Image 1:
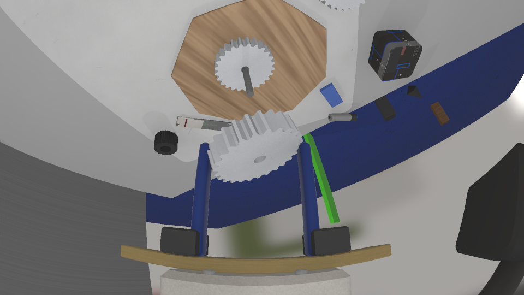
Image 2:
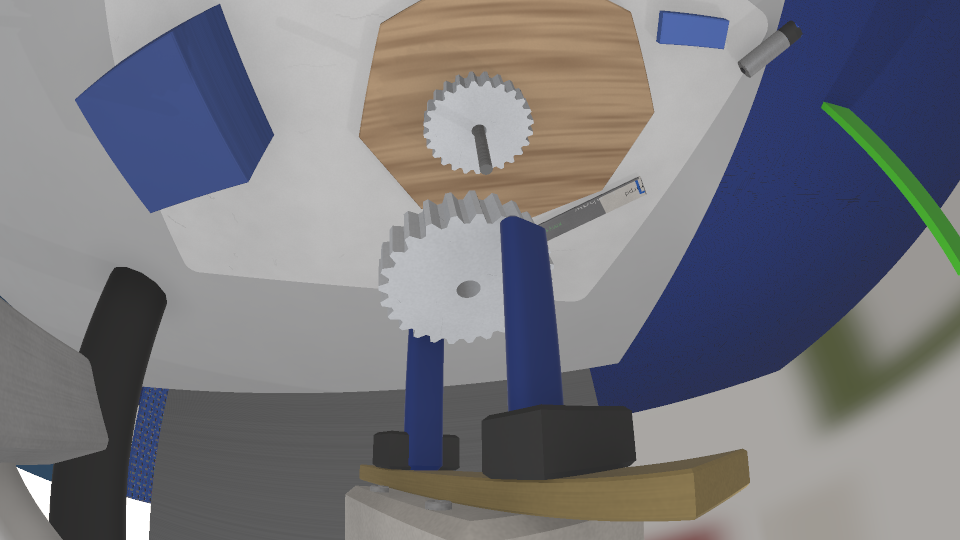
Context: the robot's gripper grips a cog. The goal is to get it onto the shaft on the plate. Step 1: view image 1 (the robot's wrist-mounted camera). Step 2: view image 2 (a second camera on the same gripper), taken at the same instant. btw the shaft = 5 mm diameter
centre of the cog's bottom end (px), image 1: (252, 142)
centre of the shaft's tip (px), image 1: (250, 94)
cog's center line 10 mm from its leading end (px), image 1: (259, 157)
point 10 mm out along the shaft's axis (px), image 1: (252, 104)
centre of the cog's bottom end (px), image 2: (462, 263)
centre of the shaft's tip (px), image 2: (486, 169)
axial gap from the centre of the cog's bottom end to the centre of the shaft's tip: 46 mm
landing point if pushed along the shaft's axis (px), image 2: (454, 170)
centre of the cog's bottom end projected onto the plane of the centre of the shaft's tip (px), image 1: (241, 84)
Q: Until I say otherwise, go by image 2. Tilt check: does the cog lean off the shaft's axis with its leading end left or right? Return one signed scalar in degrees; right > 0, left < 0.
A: -6.0
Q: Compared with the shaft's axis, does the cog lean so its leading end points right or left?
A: left
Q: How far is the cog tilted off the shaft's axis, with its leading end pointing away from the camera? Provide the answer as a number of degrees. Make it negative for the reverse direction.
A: 9.3
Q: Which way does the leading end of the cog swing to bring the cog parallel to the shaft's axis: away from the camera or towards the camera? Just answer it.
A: towards
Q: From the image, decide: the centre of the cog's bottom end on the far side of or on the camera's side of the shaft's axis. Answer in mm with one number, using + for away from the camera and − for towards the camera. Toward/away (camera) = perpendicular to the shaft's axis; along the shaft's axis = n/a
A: -2
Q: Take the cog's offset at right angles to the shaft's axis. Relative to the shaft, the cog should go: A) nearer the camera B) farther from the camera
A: B
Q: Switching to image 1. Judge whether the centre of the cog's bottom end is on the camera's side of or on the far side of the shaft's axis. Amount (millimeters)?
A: camera's side, 11 mm
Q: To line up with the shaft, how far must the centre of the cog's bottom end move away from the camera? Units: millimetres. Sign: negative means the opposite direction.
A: 11
